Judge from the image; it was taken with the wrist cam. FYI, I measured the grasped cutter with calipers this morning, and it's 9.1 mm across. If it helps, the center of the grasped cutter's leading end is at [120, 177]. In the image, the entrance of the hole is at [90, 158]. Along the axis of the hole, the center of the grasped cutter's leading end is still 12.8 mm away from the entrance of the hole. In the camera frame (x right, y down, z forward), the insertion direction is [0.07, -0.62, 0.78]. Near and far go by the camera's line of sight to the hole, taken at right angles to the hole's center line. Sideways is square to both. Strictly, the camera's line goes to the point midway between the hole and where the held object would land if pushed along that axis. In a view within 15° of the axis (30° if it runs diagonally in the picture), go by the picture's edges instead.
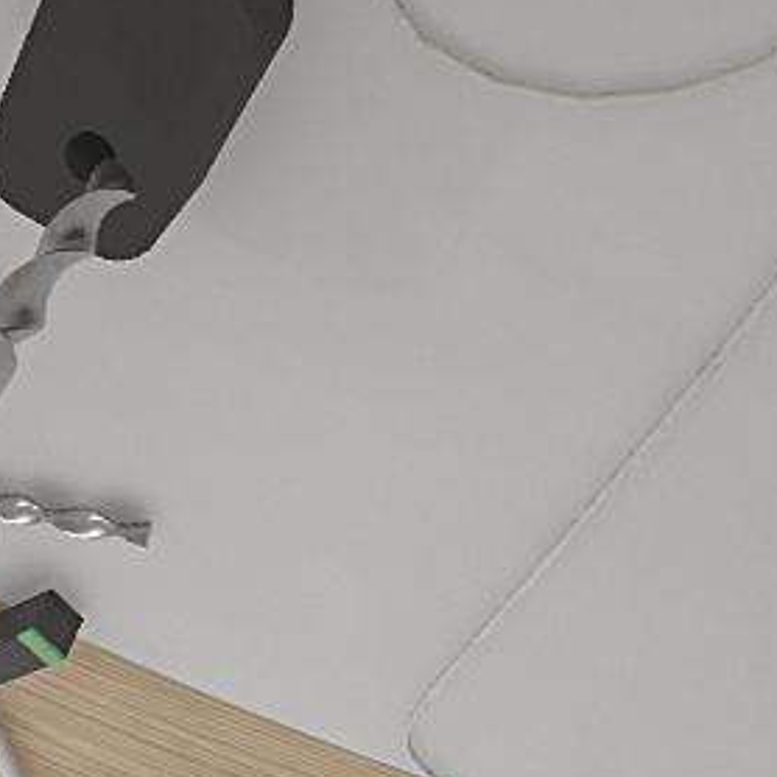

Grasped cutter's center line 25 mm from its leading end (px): [72, 239]
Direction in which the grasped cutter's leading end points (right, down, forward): [0.00, -0.62, 0.79]
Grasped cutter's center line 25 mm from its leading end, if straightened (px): [62, 239]
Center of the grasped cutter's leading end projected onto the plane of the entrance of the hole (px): [145, 152]
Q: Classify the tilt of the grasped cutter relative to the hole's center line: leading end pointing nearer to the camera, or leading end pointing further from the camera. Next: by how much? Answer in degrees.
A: 3° further
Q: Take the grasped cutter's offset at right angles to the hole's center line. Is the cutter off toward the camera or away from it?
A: toward
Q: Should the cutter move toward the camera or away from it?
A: away
